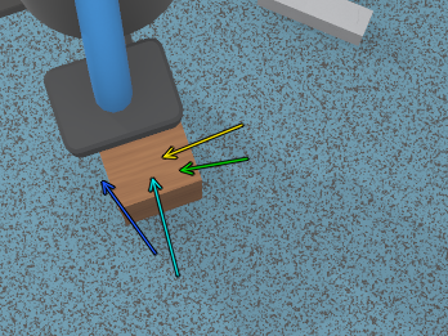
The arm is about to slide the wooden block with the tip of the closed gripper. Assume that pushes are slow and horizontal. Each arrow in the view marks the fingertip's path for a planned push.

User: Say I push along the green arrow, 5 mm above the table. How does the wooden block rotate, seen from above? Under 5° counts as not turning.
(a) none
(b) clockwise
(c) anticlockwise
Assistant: a
